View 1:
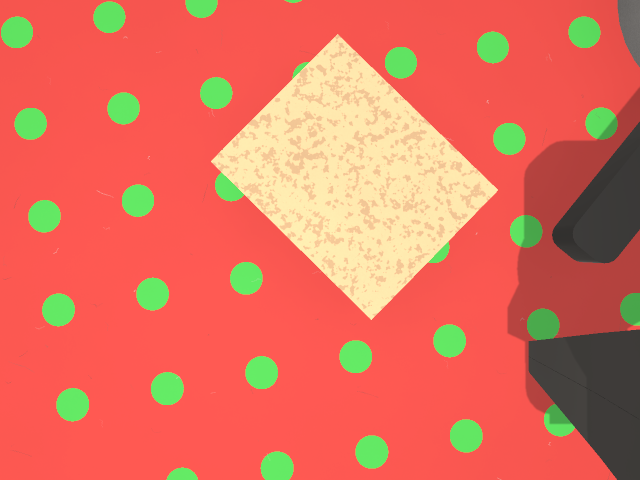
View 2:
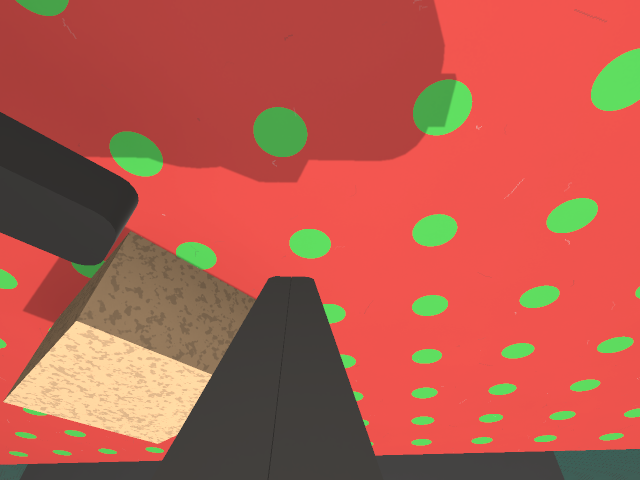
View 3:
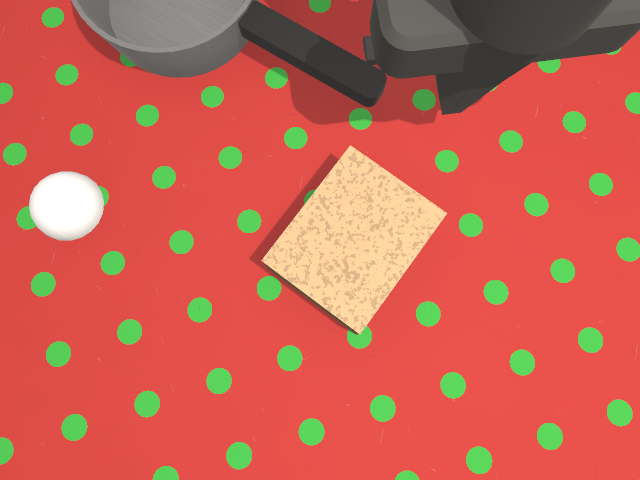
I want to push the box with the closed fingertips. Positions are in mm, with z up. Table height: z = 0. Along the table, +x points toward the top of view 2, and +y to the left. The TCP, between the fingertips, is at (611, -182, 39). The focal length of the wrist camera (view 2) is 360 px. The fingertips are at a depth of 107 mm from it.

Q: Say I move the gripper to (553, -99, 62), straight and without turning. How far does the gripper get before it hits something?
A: All the way

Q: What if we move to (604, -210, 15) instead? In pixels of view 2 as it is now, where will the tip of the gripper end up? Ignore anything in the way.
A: (375, 244)

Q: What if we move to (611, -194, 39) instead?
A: (329, 282)

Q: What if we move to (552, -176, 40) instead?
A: (284, 374)

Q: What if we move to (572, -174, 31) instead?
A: (277, 328)

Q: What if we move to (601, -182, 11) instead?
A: (299, 240)
